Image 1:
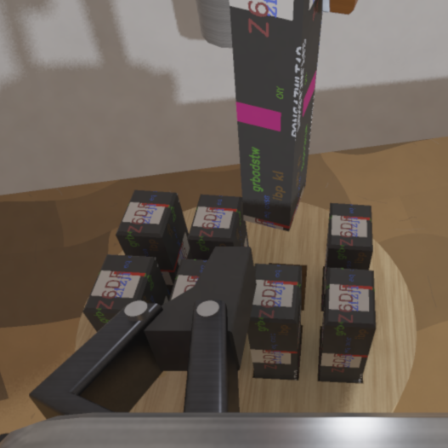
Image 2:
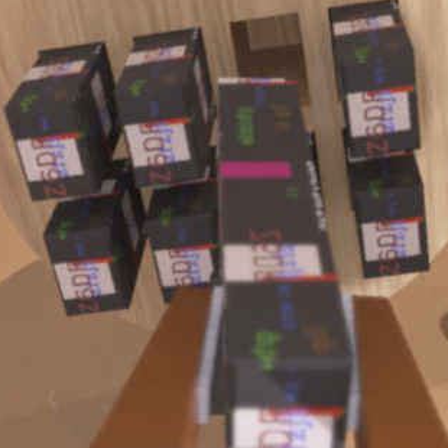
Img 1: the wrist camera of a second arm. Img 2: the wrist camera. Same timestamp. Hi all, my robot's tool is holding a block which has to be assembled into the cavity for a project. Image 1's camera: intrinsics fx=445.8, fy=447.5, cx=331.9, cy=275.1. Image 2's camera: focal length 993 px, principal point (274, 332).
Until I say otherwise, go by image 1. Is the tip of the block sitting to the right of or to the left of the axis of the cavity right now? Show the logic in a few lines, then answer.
Tip at (275, 204), cavity at (285, 285)
Gap along the axis ≈ 41.1 mm
Pushed straight in, it lands at (279, 282)
Its miss has a component of 6.0 px left
Scale that way ≈ 2.64 px/mm
Offset = 6.0 / 2.64 = 2.3 mm
So: left
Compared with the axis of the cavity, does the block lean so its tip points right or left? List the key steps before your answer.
Tip at (275, 204)
50 mm back along its center line: (279, 45)
If it were straight, that would be at (267, 37)
The difference has a component of 11.7 px right
At about 4.64 px/mm, that's 11.7 / 4.64 = 2.5 mm
Its back end leans asin(2.5 / 50) = 3° that way, so its tip points left
So: left
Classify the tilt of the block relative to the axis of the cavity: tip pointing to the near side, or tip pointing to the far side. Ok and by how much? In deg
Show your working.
Tip at (275, 204)
50 mm back along its center line: (279, 45)
If it were straight, that would be at (267, 37)
The difference has a component of 6.9 px to the near side
At about 2.27 px/mm, that's 6.9 / 2.27 = 3.0 mm
Its back end leans asin(3.0 / 50) = 3° that way, so its tip points to the far side
So: 3° to the far side
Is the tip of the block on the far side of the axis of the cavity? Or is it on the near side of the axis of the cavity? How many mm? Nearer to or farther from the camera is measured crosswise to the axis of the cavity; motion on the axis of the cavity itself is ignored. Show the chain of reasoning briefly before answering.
Image 1: tip at (275, 204), cavity at (285, 285)
Image 2: tip at (255, 128), cavity at (271, 65)
Let g be the gap along the axis, d the offset away from image 1's camera, and s the offset to the right in image 1
s ≈ -2.3 mm
In image 1 it looks 25.1 mm out along the axis: 0.58 g + 0.81 d + 0.01 s = 25.1
In image 2 it looks 11.4 mm out along the axis: 0.3 g - 0.91 d - 0.28 s = 11.4
Solving: g = 41.0 mm, d = 1.7 mm
So: 1.7 mm to the far side
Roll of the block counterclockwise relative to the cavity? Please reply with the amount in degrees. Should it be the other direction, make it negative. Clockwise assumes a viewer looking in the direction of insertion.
-10
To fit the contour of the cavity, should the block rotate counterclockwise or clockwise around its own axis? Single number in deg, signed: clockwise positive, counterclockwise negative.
-10
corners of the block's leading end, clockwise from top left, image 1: (265, 179), (302, 188), (287, 230), (247, 221)
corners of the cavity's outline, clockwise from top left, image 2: (228, 22), (298, 11), (311, 106), (244, 115)
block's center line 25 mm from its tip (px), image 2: (261, 189)
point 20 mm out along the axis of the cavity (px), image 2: (270, 95)
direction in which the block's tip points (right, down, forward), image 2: [-0.06, -0.57, 0.82]
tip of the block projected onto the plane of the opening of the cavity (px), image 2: (259, 61)
